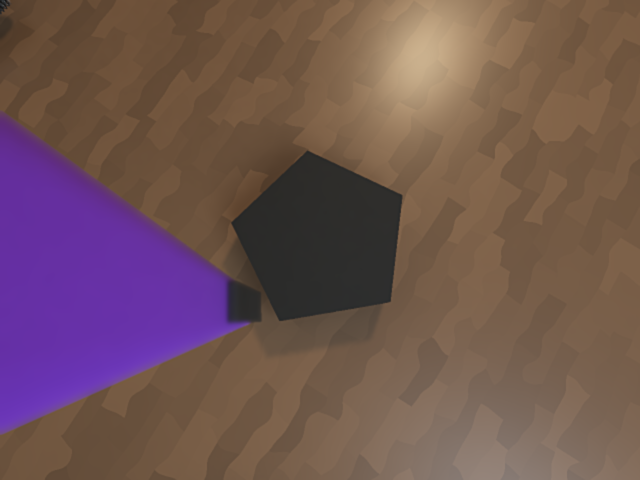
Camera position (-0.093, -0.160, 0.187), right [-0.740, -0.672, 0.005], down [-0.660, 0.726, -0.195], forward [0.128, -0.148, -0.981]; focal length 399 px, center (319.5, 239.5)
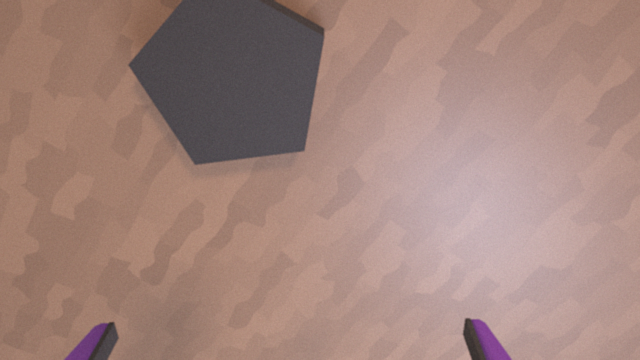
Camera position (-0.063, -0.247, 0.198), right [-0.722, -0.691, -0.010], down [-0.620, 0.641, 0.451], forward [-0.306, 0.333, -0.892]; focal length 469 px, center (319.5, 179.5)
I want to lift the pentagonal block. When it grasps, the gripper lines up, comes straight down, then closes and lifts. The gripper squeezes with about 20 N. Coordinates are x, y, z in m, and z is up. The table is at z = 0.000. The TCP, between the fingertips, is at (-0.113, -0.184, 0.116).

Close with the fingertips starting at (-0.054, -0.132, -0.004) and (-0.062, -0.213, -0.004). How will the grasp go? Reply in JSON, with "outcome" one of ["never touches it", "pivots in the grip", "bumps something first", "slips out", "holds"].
{"outcome": "bumps something first"}
